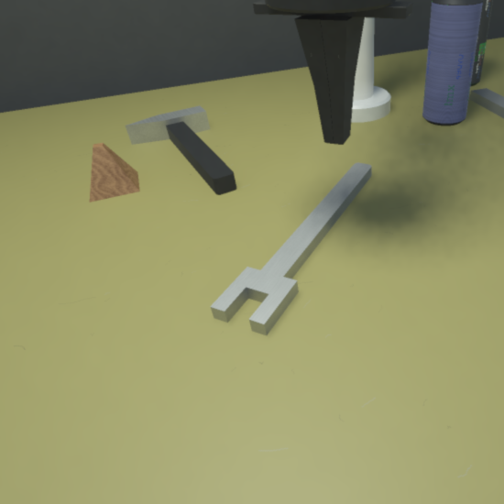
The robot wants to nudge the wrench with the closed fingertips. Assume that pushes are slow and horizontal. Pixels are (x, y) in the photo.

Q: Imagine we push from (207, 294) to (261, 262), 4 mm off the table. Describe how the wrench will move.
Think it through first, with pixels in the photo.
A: In the photo, it goes mostly right.
The center of mass is at (310, 234).
The push's line passes through the center of mass.
Pushing right, through the center of mass, slides it with almost no turn.
Answer: It slides along with almost no turn.
